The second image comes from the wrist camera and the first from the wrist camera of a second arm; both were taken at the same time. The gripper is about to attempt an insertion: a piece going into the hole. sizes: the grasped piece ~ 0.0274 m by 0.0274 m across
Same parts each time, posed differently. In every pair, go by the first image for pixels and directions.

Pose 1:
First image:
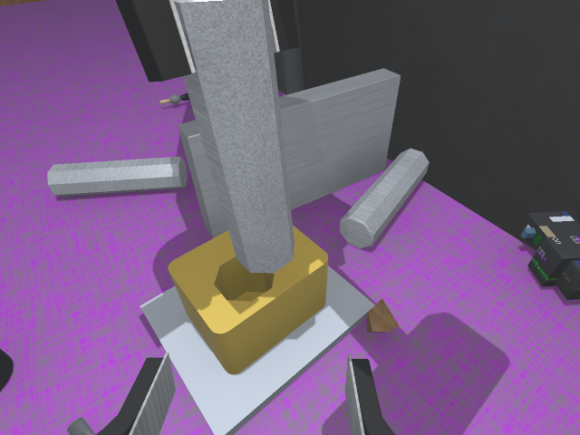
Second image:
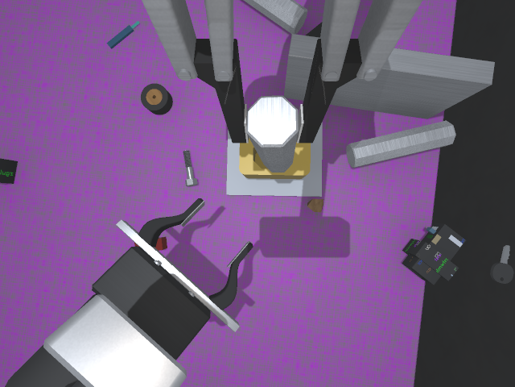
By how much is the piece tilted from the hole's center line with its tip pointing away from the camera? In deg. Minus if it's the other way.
1
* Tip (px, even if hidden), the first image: (266, 251)
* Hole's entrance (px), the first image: (245, 276)
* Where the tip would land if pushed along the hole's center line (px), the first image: (269, 274)

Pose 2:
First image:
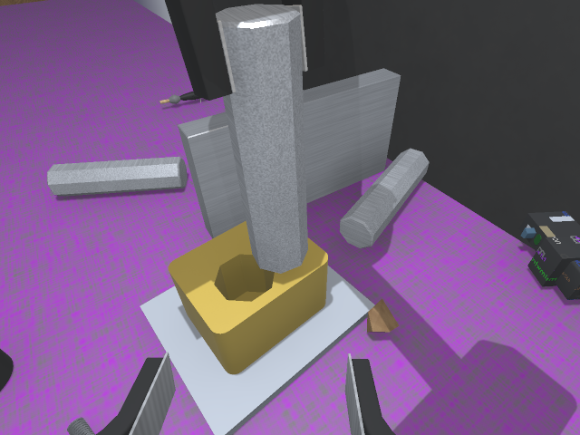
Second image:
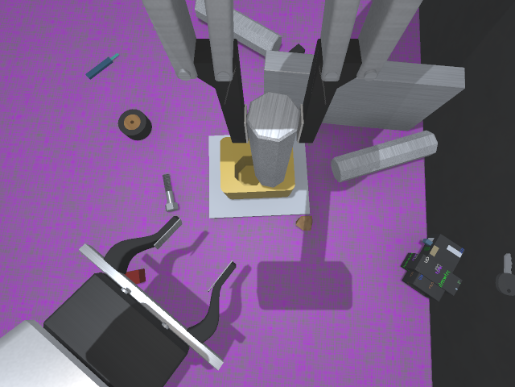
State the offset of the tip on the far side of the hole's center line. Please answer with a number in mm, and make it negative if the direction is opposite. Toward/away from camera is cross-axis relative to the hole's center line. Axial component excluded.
5.3
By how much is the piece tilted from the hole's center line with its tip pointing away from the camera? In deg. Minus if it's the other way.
-1
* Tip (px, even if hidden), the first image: (280, 253)
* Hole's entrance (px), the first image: (245, 276)
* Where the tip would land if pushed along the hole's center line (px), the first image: (281, 263)

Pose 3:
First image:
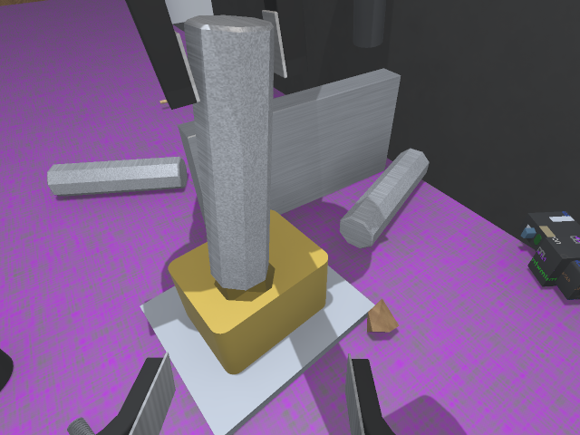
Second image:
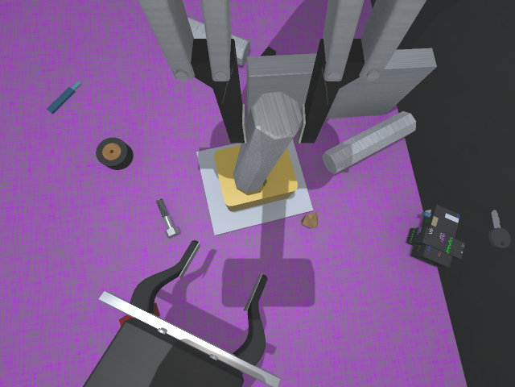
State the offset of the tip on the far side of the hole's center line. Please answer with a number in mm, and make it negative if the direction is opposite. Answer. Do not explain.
-1.2
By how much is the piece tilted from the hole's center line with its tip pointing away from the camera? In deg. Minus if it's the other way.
-5
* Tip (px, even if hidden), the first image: (240, 270)
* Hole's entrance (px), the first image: (245, 276)
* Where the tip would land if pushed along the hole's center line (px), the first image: (242, 278)
